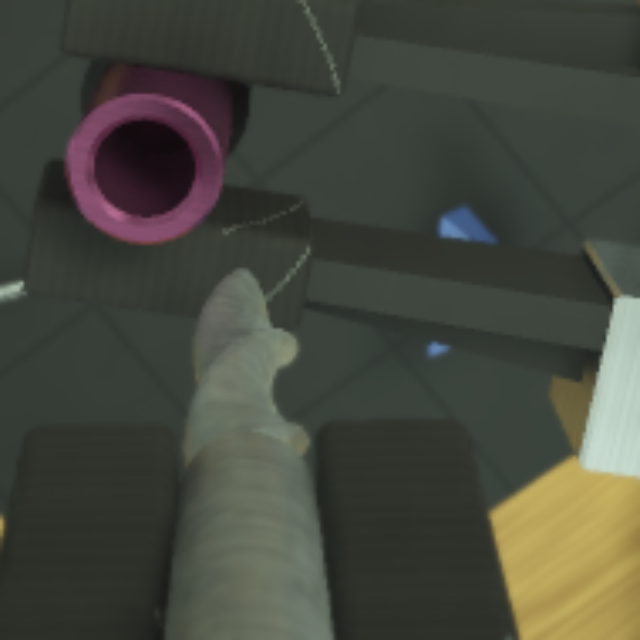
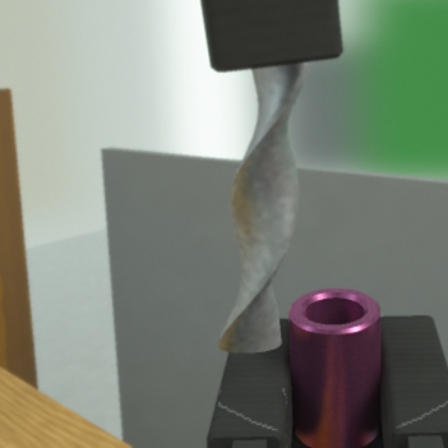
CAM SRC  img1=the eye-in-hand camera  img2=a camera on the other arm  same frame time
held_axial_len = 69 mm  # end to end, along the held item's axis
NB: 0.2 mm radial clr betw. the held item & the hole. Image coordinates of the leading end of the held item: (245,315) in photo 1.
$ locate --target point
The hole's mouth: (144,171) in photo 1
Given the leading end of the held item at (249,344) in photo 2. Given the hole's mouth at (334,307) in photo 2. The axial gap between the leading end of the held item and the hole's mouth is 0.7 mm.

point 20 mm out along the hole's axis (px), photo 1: (115,263)
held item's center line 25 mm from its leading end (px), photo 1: (246,418)
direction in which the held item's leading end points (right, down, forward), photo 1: [-0.02, -0.03, 1.00]
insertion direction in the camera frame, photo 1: [0.02, -0.17, 0.99]
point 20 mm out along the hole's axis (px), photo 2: (331,171)
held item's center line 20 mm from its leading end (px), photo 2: (265,192)
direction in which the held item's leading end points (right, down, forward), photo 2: [-0.12, 0.97, 0.23]
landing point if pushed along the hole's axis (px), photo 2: (250,349)
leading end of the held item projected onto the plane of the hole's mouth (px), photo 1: (245,311)
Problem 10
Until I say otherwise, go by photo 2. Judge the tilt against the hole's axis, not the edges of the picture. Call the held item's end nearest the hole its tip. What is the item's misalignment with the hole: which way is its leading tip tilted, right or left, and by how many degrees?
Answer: Left, 8.2 degrees
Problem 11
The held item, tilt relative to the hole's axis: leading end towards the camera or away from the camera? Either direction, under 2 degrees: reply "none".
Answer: none
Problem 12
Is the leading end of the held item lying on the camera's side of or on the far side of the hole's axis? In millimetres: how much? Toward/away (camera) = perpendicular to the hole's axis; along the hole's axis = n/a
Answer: 9.6 mm to the camera's side
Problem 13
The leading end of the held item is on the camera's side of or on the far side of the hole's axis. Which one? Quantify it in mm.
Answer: 9.6 mm to the camera's side
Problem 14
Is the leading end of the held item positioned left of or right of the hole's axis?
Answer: left
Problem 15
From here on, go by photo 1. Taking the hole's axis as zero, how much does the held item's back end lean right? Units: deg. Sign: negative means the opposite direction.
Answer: 0.8
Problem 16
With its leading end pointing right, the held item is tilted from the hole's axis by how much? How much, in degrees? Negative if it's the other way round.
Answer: -0.8
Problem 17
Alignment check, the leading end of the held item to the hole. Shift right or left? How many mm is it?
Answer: 10.5 mm left
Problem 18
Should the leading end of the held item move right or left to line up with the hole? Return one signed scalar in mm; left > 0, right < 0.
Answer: 10.5
